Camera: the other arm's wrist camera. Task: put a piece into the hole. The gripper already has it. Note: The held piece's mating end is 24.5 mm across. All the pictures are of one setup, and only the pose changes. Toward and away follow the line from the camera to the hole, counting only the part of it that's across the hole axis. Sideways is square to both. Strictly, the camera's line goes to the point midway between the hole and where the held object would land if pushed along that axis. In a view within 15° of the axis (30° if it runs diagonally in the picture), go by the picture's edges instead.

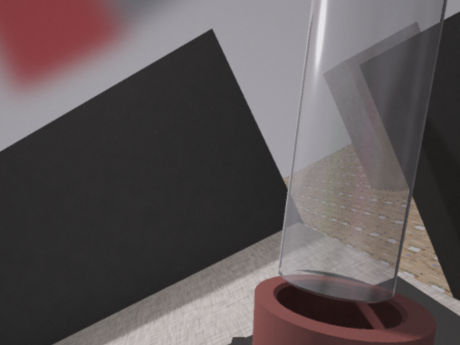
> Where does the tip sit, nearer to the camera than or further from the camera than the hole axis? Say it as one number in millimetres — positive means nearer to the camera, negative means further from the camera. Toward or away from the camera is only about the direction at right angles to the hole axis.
-1.6
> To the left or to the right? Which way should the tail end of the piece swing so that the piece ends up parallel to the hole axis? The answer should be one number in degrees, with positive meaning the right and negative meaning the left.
-3
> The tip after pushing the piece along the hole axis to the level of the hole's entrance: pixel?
(329, 296)
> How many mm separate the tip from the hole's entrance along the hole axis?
3.1 mm

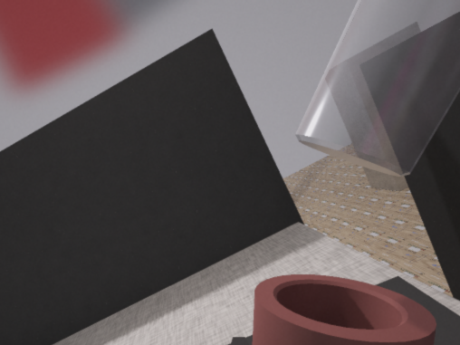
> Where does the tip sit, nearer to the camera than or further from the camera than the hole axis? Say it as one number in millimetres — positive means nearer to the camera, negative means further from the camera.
-2.2
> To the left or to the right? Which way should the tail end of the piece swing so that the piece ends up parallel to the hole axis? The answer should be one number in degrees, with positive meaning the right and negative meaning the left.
-22
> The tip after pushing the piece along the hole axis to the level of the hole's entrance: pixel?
(334, 296)
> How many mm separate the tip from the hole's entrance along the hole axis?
32.8 mm

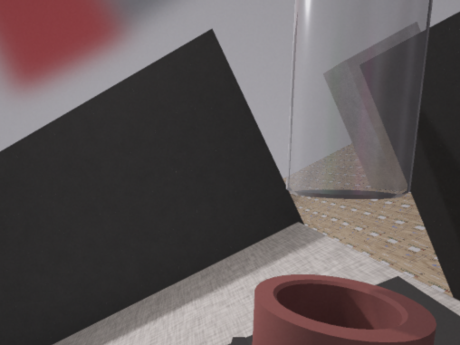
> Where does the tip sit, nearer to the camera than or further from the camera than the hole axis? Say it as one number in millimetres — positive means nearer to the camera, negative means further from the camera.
-2.4
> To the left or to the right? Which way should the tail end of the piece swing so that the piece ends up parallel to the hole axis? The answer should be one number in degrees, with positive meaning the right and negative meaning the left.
0
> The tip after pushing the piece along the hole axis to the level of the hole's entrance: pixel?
(334, 296)
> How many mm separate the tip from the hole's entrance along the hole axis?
24.8 mm

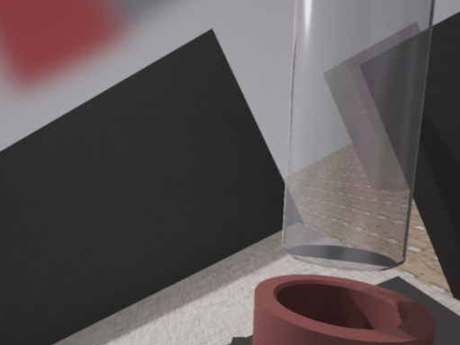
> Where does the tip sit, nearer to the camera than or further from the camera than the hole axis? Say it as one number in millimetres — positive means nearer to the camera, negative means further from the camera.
0.0
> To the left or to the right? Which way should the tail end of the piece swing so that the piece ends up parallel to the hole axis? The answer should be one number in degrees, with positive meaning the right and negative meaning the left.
0
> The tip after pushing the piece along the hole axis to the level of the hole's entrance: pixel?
(334, 299)
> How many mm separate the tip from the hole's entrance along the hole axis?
10.6 mm

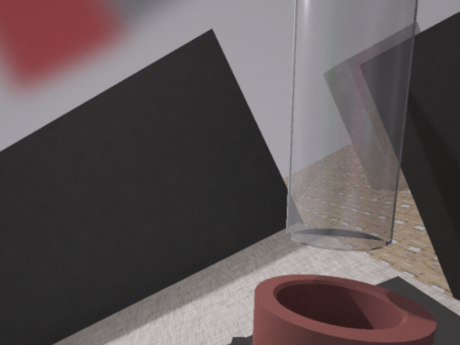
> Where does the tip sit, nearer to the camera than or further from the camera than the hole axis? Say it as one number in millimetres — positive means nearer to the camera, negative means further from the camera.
-12.5
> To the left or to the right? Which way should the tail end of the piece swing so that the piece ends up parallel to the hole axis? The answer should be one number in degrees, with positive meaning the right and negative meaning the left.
0
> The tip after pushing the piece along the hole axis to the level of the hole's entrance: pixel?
(331, 282)
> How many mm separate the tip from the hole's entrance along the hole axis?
12.2 mm

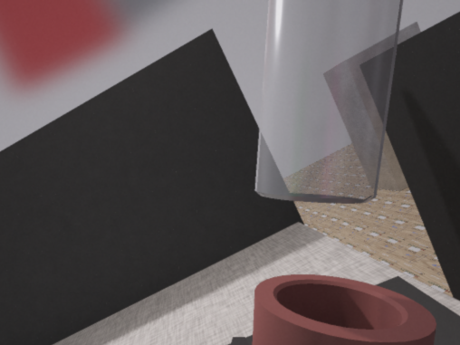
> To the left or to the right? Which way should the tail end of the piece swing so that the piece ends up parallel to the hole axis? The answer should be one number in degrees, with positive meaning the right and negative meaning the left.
-2
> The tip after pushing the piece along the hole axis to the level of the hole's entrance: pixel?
(304, 298)
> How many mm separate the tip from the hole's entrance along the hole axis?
24.0 mm

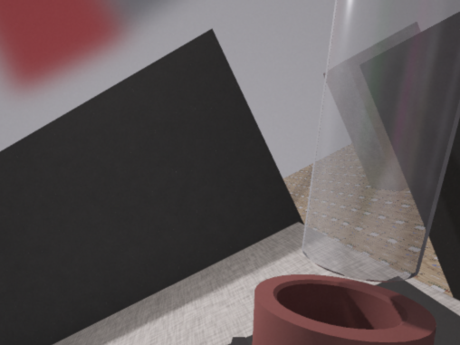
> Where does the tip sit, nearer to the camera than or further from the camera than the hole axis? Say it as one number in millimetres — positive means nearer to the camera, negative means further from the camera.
-7.0
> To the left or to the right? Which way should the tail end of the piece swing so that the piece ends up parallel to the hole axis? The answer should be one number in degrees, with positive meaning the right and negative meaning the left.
-4
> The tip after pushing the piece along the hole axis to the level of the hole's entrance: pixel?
(352, 292)
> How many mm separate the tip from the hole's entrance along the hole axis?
8.4 mm

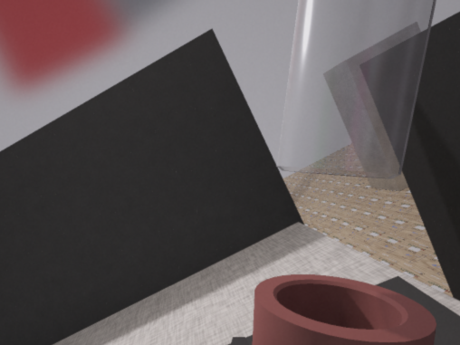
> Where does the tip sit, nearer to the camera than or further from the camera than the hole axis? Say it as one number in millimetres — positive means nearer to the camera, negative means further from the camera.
-0.3
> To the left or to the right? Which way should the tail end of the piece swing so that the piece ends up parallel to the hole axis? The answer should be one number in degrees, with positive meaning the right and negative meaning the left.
-5
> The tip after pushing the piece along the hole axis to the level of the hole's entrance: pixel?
(323, 297)
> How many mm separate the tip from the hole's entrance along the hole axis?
29.1 mm
